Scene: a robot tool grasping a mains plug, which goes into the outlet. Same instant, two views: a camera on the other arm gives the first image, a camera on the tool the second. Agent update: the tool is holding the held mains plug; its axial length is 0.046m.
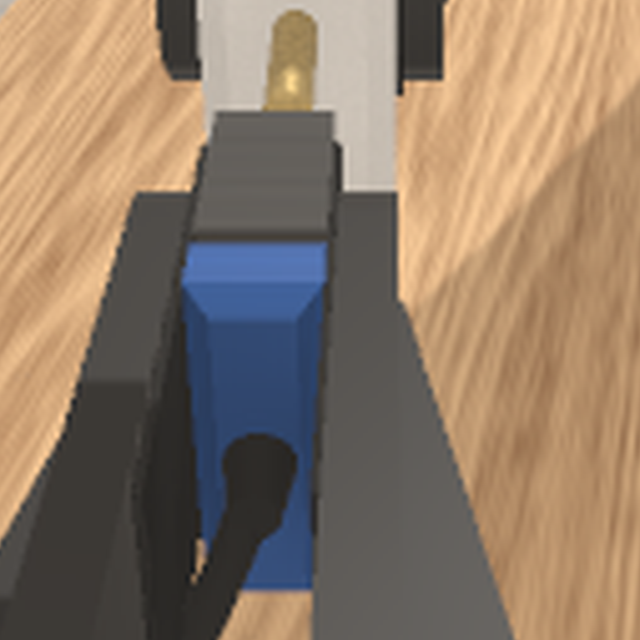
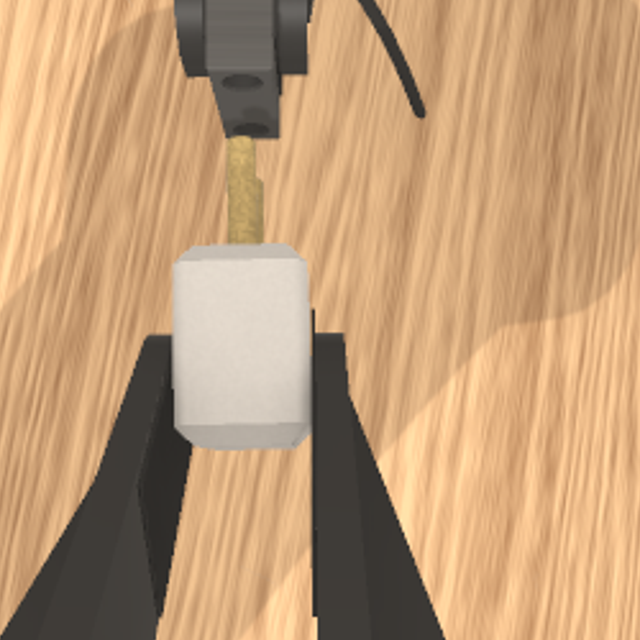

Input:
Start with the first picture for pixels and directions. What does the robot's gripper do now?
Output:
It's lined up and straight, so slide it straight in.
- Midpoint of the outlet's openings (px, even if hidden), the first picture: (282, 258)
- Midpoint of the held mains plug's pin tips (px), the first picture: (291, 210)
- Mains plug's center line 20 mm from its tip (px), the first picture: (299, 106)
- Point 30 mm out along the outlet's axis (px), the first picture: (299, 96)
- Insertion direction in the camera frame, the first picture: [0.00, 0.53, -0.85]
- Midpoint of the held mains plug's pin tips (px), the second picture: (245, 160)
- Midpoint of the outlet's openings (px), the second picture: (247, 108)
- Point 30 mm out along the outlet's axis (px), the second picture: (248, 291)
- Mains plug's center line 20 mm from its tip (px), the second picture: (248, 283)
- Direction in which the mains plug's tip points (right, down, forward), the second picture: [-0.02, -1.00, 0.09]
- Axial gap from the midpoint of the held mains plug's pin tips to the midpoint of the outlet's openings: 0.86 cm
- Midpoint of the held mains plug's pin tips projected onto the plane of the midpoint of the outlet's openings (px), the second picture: (245, 109)
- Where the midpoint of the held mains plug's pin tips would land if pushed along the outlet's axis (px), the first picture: (285, 262)
